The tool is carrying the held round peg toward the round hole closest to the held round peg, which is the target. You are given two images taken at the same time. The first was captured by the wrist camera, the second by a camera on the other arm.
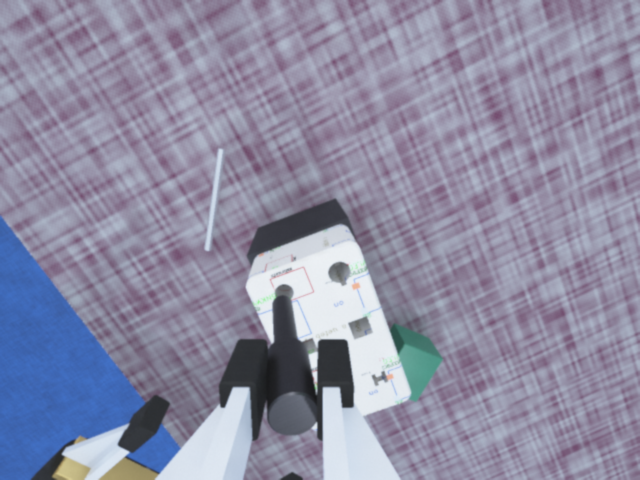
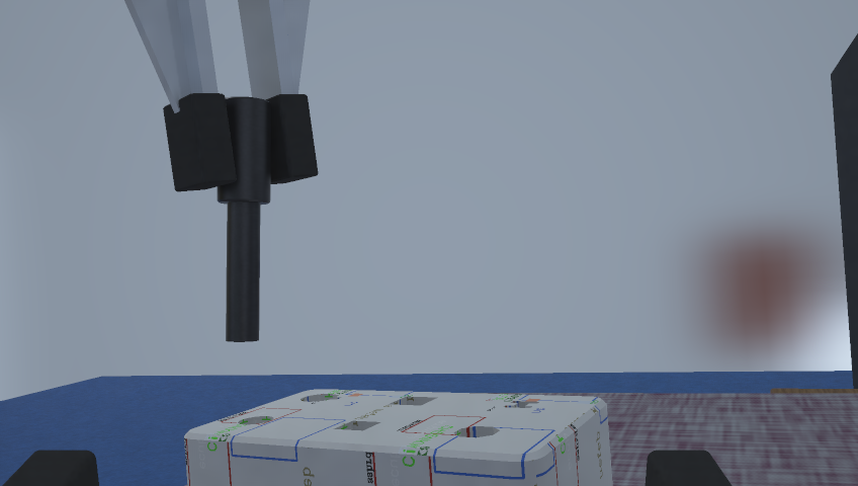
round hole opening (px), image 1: [284, 292]
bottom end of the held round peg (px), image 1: [282, 304]
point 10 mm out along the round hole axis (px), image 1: [283, 301]
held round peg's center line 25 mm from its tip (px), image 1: [285, 334]
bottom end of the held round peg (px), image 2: [242, 340]
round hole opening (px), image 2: [255, 420]
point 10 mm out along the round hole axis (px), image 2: [253, 383]
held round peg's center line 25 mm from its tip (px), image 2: [243, 250]
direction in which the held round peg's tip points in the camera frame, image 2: [0.00, 1.00, -0.03]
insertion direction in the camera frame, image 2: [0.07, 1.00, 0.00]
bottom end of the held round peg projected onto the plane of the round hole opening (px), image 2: [248, 418]
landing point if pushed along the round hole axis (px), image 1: [283, 285]
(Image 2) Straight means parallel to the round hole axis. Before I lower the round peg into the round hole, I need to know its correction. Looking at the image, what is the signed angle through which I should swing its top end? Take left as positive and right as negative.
5°
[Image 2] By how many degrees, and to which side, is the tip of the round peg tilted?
5° to the left
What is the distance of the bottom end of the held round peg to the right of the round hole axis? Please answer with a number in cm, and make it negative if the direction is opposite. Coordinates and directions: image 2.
-0.21
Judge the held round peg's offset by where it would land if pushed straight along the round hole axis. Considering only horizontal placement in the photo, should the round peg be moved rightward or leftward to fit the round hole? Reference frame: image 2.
It should be moved rightward.
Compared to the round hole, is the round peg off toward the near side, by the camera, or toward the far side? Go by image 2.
Toward the far side, 3.4 mm.
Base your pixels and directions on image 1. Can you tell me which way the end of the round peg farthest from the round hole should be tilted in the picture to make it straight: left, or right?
Left
